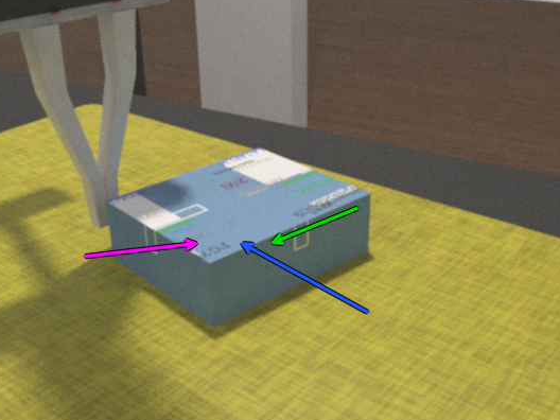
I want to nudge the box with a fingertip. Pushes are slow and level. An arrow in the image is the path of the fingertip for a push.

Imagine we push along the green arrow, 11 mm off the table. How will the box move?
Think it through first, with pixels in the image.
The push goes from (356, 208) to (273, 242).
In the image, it goes mostly left.
The center of mass is at (239, 226). Projected to the push's height, it's at (239, 236).
The push's line passes below the center of mass.
Pushing left, below the center of mass, turns it clockwise.
Answer: It slides, and turns clockwise by about 15° (seen from above).
